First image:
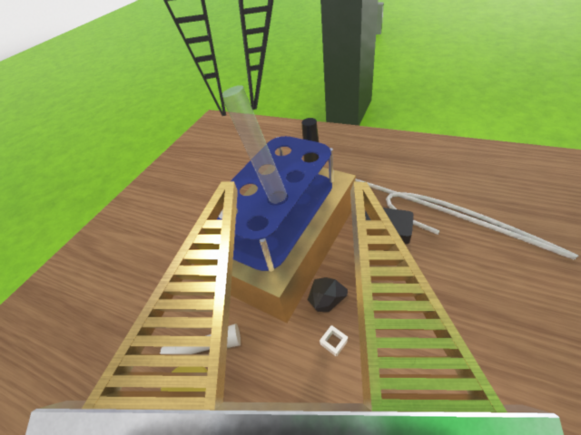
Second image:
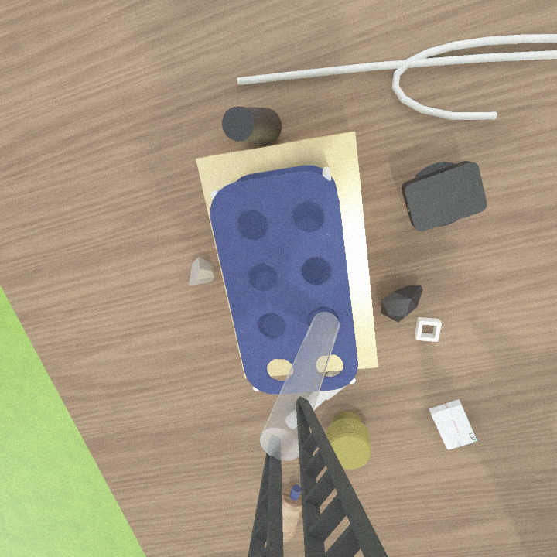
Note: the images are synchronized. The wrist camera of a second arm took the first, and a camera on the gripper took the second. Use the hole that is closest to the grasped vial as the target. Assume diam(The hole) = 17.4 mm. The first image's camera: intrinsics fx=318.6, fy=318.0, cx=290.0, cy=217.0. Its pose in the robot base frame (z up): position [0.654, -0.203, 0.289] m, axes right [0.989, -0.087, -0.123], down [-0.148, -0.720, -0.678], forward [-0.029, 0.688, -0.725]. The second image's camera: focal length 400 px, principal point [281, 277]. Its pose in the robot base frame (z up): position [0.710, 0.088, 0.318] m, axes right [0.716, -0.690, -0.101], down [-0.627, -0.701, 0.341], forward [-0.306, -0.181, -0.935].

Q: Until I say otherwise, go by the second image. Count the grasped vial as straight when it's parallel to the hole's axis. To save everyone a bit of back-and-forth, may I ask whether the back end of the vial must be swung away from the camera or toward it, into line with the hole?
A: Toward
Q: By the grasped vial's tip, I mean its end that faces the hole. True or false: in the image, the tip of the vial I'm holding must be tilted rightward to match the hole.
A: False
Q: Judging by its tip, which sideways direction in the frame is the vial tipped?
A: Right
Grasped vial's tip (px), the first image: [278, 197]
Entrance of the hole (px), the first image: [277, 197]
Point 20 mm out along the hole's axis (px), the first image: [273, 180]
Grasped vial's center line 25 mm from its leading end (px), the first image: [268, 175]
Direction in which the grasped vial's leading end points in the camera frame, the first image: [0.30, 0.70, 0.65]
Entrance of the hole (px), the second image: [323, 321]
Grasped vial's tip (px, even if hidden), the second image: [326, 323]
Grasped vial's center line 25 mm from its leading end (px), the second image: [317, 345]
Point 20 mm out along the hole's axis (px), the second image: [323, 336]
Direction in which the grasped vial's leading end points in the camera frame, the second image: [0.28, -0.38, 0.88]
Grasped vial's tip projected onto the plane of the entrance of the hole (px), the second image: [326, 322]
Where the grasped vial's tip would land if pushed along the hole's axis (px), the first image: [278, 198]
